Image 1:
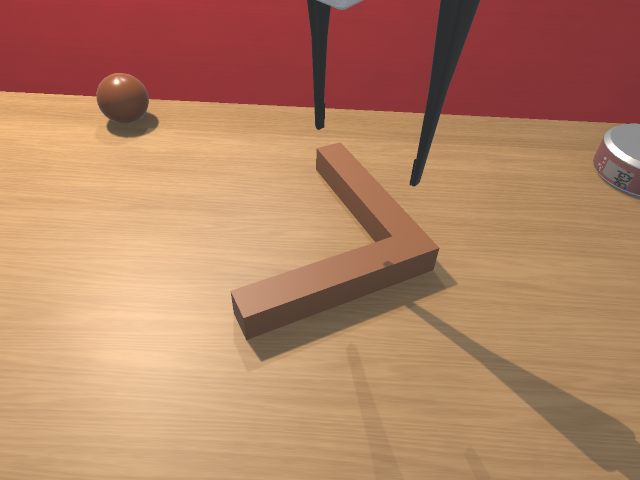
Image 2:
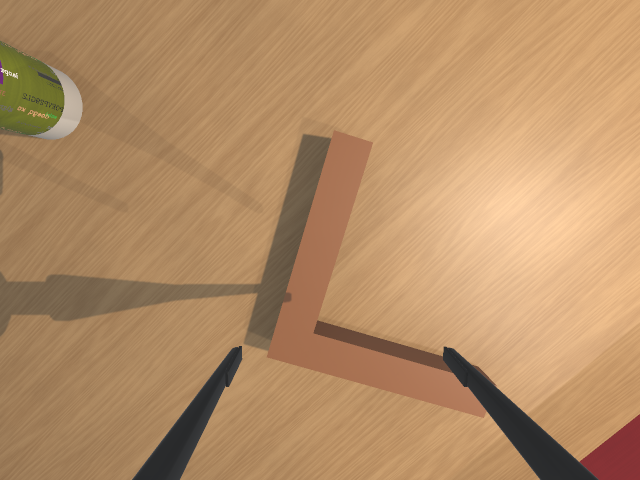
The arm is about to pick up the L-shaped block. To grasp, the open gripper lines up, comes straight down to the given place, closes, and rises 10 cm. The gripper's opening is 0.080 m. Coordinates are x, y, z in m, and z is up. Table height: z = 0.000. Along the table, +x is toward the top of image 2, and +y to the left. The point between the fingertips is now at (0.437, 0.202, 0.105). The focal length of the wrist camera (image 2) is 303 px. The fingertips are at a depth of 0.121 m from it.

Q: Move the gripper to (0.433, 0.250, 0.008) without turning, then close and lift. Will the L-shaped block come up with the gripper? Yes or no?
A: No

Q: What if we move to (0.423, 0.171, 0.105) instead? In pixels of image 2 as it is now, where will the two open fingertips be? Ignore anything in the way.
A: (319, 386) and (516, 386)

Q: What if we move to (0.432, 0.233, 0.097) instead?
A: (174, 354) and (361, 355)

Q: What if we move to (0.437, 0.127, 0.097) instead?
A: (421, 342) and (608, 342)

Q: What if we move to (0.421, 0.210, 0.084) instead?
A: (236, 361) and (404, 361)

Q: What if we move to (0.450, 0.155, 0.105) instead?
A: (360, 322) and (563, 323)

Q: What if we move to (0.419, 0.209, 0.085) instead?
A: (239, 367) and (408, 367)

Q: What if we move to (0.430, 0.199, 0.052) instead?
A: (270, 318) and (409, 318)

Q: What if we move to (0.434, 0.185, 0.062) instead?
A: (292, 318) and (440, 318)
